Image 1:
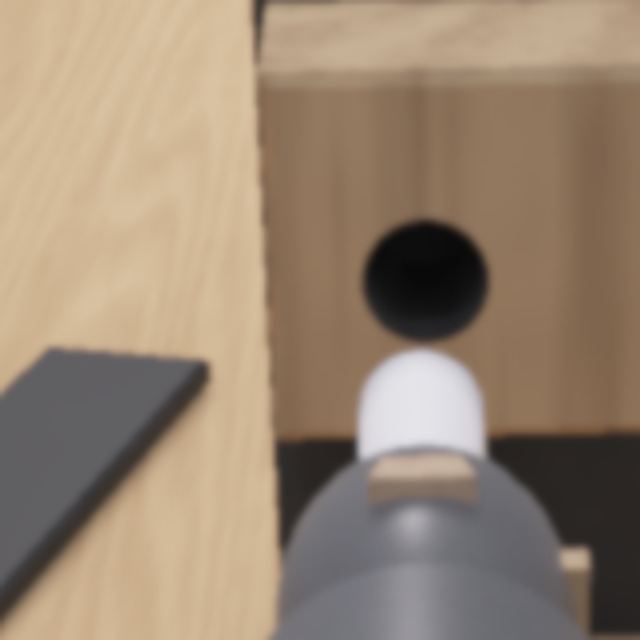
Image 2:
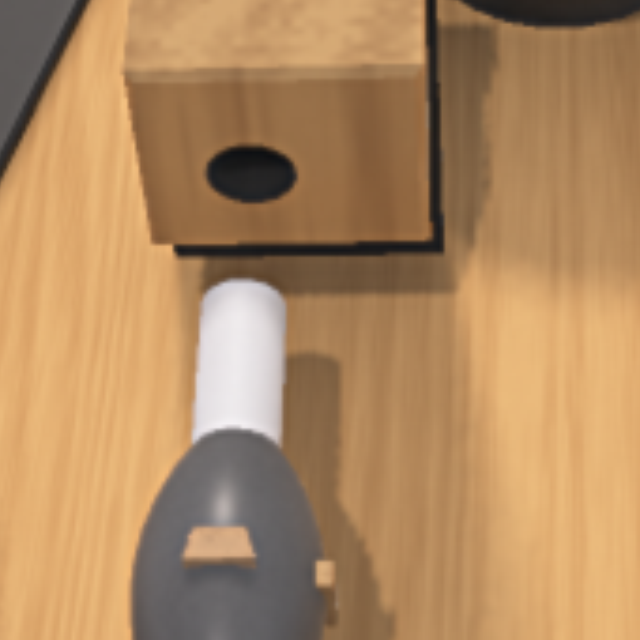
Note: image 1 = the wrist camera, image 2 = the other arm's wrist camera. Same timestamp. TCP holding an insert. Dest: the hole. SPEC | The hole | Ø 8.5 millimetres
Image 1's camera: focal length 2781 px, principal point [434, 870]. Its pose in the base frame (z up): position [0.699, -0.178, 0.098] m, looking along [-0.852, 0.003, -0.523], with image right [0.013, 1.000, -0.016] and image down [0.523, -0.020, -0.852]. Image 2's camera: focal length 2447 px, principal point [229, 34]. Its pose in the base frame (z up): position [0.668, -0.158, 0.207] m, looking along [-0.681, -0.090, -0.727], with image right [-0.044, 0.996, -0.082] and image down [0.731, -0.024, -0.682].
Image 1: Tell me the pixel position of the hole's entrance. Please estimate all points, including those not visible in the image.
[425, 282]
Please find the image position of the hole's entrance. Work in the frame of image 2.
[251, 174]
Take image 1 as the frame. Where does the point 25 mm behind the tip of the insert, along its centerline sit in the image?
[424, 583]
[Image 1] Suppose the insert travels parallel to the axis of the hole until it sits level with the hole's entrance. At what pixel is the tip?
[419, 338]
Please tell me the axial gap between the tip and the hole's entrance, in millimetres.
12.0 mm
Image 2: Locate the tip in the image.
[243, 304]
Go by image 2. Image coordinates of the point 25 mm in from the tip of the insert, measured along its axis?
[231, 548]
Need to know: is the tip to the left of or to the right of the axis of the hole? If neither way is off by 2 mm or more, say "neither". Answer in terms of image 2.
neither
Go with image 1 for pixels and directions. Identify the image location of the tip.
[420, 408]
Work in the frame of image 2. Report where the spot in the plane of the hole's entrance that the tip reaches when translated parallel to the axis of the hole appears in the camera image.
[249, 201]
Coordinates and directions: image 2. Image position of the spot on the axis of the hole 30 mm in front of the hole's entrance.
[237, 450]
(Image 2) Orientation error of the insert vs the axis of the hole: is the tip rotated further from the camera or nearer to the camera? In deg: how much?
0°
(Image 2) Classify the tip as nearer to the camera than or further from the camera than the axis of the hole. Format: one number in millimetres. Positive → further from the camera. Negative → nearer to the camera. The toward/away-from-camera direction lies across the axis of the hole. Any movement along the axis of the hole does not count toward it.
3.9
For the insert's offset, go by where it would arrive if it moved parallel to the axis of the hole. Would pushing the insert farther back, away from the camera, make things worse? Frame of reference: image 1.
Yes
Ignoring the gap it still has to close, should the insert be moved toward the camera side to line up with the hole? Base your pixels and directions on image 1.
Yes
